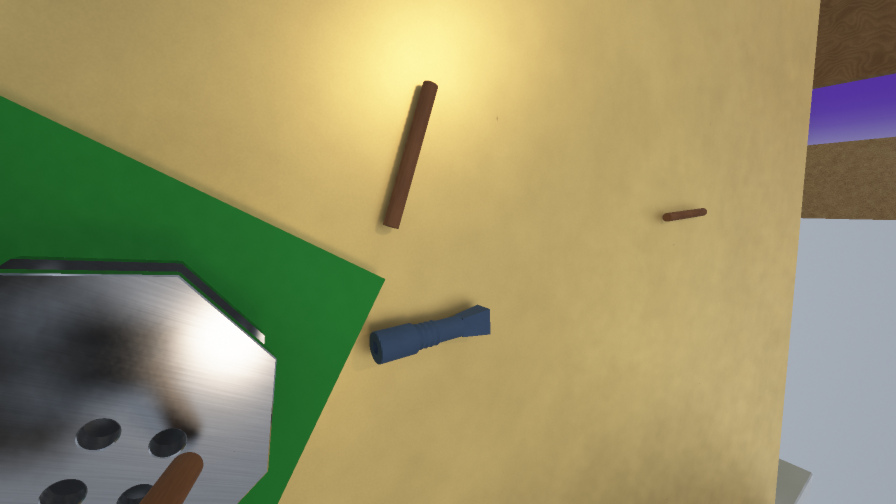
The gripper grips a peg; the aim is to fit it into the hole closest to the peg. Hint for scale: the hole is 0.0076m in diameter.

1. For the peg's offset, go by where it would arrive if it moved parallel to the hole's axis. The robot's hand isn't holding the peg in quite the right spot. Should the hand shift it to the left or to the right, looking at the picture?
It should shift it to the left.
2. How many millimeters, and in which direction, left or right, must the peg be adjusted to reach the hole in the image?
4.2 mm, left
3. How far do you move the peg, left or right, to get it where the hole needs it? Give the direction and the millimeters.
4.2 mm left
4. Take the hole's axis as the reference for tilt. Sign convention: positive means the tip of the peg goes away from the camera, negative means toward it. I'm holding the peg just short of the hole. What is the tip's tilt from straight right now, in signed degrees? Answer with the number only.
10
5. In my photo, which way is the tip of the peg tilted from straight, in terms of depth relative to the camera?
Away from the camera
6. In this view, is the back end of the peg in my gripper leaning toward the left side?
Yes
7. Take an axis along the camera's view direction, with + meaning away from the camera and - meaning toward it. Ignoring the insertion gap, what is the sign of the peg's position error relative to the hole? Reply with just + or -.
+
